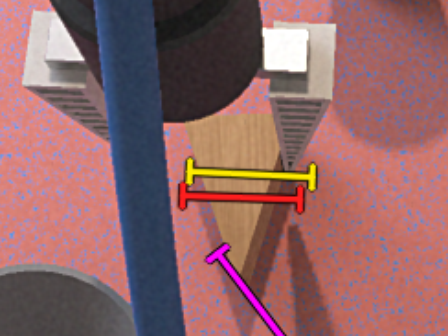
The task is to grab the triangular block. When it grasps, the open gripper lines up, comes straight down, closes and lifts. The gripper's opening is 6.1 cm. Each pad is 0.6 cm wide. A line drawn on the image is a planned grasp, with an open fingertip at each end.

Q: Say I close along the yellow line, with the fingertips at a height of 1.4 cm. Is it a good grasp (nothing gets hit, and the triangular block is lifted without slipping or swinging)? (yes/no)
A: yes
